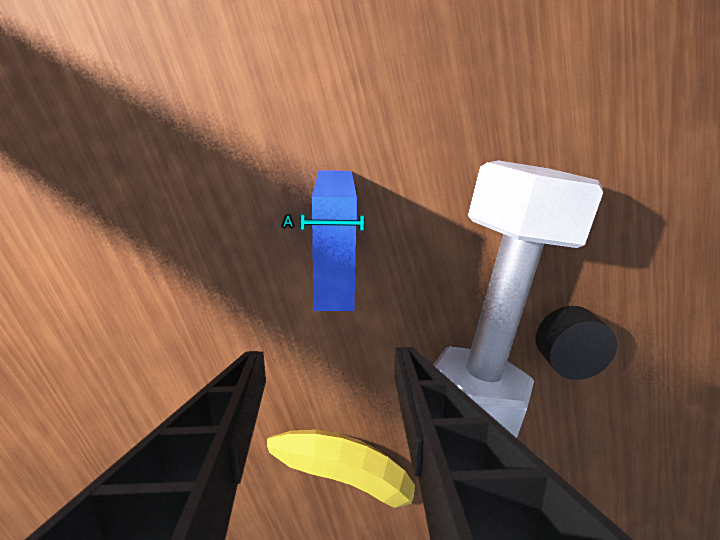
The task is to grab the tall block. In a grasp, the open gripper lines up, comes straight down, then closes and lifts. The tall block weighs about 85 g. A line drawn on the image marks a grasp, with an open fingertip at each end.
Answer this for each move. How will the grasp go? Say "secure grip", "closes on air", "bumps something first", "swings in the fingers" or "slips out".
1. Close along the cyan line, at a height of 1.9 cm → secure grip
